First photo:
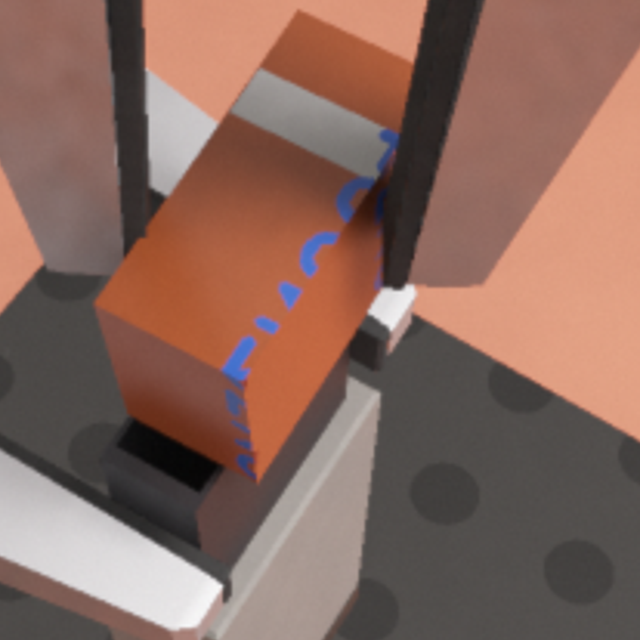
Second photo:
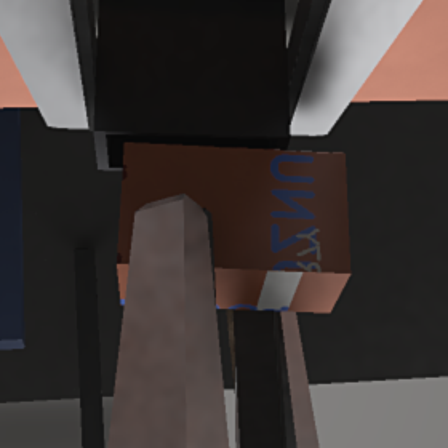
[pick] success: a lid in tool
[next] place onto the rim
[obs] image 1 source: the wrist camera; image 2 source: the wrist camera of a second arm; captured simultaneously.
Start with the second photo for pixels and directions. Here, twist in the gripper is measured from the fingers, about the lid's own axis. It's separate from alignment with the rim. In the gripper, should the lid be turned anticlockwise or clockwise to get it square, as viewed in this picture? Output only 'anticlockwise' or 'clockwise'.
anticlockwise
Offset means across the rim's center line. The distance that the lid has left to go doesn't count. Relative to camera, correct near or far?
Near
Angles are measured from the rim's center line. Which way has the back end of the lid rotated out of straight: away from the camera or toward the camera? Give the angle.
Toward the camera, 2°
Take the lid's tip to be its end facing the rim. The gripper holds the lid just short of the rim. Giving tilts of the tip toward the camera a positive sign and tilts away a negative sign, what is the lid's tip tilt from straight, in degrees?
-2°
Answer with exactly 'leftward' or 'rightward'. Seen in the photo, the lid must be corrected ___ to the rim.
leftward
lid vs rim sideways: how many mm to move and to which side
6 mm, left
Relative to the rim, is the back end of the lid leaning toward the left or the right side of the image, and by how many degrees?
Toward the left side, 2 degrees
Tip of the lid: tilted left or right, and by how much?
Right by 2°
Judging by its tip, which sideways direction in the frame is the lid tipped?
Right
